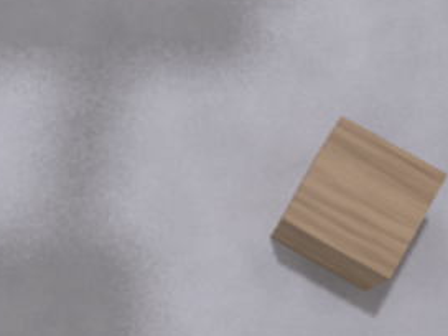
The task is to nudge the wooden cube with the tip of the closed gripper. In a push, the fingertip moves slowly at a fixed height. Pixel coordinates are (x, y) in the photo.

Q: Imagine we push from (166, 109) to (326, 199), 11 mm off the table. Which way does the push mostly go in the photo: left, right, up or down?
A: right

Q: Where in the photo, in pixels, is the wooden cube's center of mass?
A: (354, 207)

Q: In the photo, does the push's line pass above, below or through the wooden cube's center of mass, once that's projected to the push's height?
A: Through it

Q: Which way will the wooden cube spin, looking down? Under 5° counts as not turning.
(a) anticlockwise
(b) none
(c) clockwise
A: b
